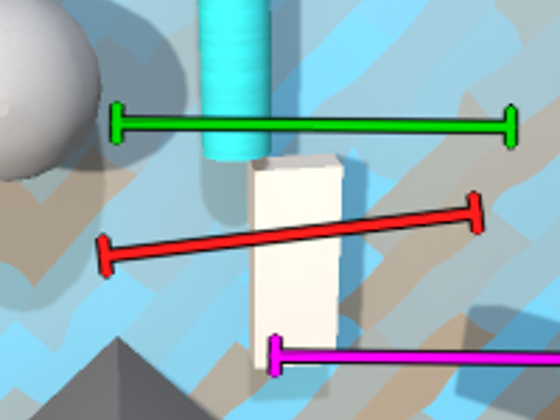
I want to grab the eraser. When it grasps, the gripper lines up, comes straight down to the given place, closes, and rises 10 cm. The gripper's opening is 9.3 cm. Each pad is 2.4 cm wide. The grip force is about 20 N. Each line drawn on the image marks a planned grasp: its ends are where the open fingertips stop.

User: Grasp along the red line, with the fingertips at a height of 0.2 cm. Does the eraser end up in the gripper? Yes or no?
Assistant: Yes
